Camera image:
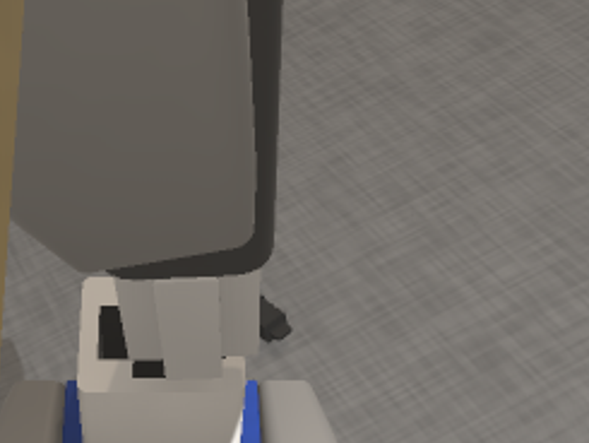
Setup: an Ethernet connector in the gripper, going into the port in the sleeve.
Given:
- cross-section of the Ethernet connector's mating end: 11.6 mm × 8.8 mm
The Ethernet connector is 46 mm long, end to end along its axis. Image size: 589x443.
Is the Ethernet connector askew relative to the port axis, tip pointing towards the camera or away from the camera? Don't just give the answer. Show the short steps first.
If it were straight, the Ethernet connector would be seen about 43° from end-on
It's seen about 33° from end-on
Its back end leans 43 - 33 = 10° towards the camera, so its tip points away from the camera
=> away

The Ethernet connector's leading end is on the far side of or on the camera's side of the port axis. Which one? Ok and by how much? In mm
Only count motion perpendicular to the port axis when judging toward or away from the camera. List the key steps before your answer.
Tip at [193, 328], port at [161, 331]
Gap along the axis ≈ 3.0 mm
Pushed straight in, it lands at [192, 350]
Its miss has a component of 18.4 px towards the camera
Scale that way ≈ 7.92 px/mm
Offset = 18.4 / 7.92 = 2.3 mm
=> 2.3 mm to the camera's side

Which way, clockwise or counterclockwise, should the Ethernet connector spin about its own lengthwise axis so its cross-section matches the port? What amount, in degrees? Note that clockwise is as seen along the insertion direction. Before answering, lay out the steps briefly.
Across its tip, its midline runs from [129, 331] to [257, 325]
Matched to the port, that would run from [129, 331] to [257, 325]
So it's rolled about 0°
=> 0°

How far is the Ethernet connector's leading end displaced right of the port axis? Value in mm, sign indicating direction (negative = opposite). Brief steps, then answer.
Tip at [193, 328], port at [161, 331]
Gap along the axis ≈ 3.0 mm
Pushed straight in, it lands at [192, 350]
Its miss has a component of 31.4 px right
Scale that way ≈ 10.66 px/mm
Offset = 31.4 / 10.66 = 2.9 mm
=> 2.9
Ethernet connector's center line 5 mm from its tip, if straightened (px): [194, 288]
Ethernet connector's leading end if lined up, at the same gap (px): [161, 309]
